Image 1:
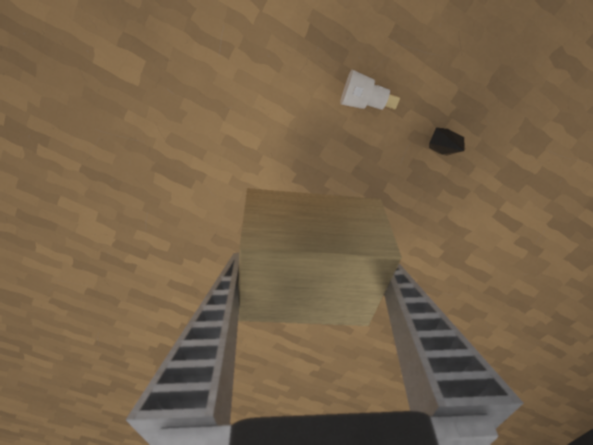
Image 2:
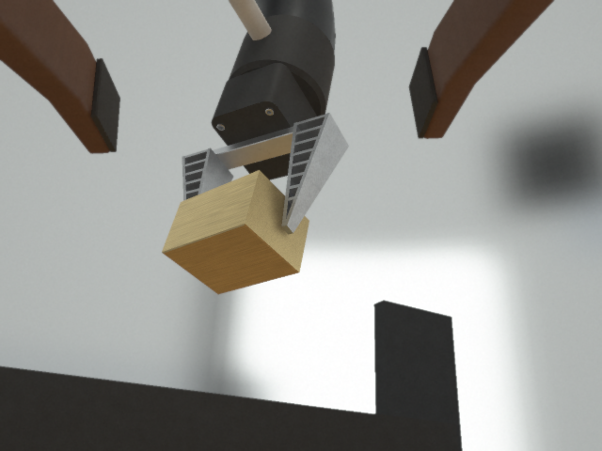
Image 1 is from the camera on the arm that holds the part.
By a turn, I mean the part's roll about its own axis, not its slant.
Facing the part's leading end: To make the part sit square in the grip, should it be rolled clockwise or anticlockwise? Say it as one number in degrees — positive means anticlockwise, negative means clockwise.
-8
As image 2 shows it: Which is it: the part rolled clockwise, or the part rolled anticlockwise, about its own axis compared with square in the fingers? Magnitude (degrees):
8 degrees anticlockwise
